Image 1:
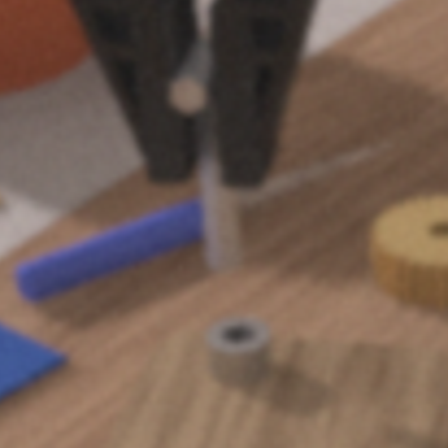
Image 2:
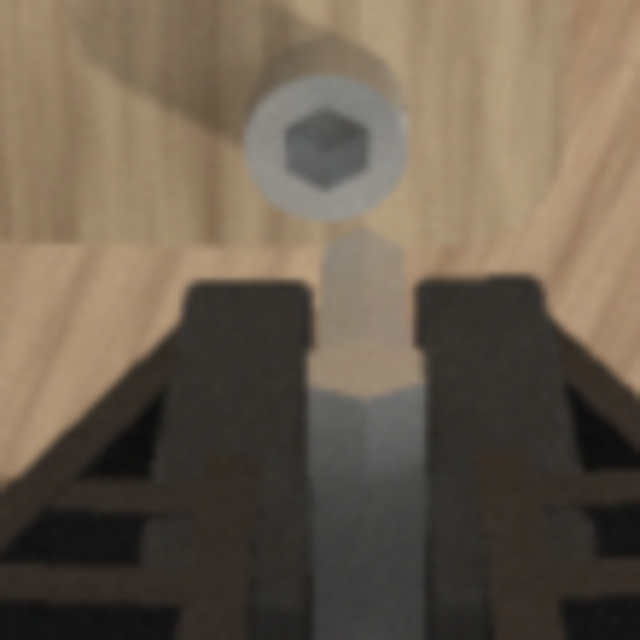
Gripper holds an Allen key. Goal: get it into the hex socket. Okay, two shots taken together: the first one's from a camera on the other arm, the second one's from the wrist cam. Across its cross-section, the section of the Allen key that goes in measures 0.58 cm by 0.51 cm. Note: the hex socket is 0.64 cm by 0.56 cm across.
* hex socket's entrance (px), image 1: (238, 334)
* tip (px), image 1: (225, 265)
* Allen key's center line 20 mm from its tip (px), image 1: (216, 159)
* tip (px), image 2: (363, 265)
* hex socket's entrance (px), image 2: (326, 149)
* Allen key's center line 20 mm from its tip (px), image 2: (366, 421)
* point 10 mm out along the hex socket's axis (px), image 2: (325, 210)
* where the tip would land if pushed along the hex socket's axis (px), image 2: (361, 191)
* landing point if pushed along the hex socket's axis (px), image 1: (229, 323)
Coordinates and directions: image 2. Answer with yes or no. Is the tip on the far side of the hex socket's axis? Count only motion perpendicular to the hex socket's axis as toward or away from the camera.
yes
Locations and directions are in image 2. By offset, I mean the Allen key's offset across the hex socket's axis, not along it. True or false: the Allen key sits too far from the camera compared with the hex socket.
True
